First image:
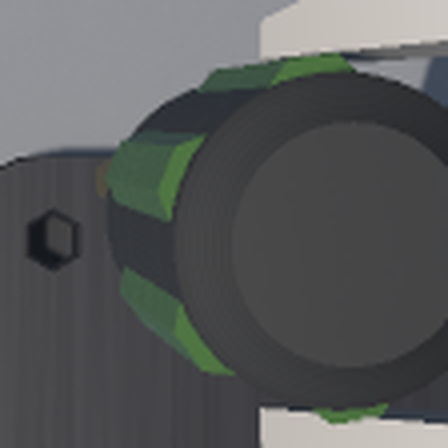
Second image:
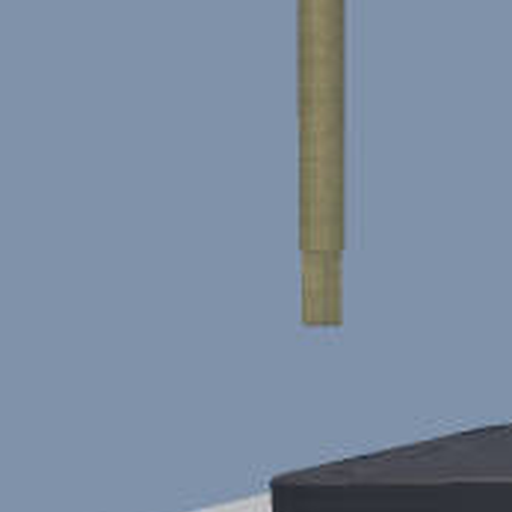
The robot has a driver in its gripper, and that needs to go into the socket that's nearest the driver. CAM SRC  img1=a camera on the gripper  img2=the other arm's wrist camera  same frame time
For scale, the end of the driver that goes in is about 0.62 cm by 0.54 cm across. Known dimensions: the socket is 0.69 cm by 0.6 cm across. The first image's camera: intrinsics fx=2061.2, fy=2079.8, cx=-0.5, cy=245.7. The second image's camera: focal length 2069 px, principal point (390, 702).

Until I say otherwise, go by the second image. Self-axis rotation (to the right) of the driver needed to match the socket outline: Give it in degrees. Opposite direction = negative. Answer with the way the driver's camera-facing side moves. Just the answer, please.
0
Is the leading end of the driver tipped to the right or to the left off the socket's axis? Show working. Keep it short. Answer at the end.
Leading end at (322, 325)
30 mm back along its center line: (321, 95)
If it were straight, that would be at (306, 95)
The difference has a component of 14.7 px to the right
At about 7.5 px/mm, that's 14.7 / 7.5 = 2.0 mm
Its rear end leans asin(2.0 / 30) = 4° that way, so its leading end points to the left
Answer: left
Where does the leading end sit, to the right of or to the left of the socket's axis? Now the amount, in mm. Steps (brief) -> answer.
Leading end at (322, 325), socket at (355, 471)
Gap along the axis ≈ 19.2 mm
Pushed straight in, it lands at (332, 466)
Its miss has a component of 22.8 px to the left
Scale that way ≈ 7.35 px/mm
Offset = 22.8 / 7.35 = 3.1 mm
Answer: 3.1 mm left
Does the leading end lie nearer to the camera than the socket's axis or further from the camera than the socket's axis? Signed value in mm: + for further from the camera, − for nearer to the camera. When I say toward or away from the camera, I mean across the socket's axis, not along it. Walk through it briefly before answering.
Leading end at (322, 325), socket at (355, 471)
Gap along the axis ≈ 19.2 mm
Pushed straight in, it lands at (332, 466)
Its miss has a component of 6.0 px further from the camera
Scale that way ≈ 0.66 px/mm
Offset = 6.0 / 0.66 = 9.1 mm
Answer: 9.1
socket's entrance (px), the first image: (53, 240)
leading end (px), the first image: (117, 180)
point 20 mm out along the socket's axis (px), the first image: (63, 239)
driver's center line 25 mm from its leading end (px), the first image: (144, 187)
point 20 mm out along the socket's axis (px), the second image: (345, 318)
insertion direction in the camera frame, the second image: [0.06, 0.98, 0.20]
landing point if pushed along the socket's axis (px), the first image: (104, 185)
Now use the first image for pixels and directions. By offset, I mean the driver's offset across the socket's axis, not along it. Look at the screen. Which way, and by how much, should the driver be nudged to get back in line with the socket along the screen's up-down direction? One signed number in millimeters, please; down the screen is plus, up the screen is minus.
+6.9 mm
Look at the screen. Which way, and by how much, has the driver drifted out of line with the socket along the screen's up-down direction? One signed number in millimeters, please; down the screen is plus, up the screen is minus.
-6.9 mm
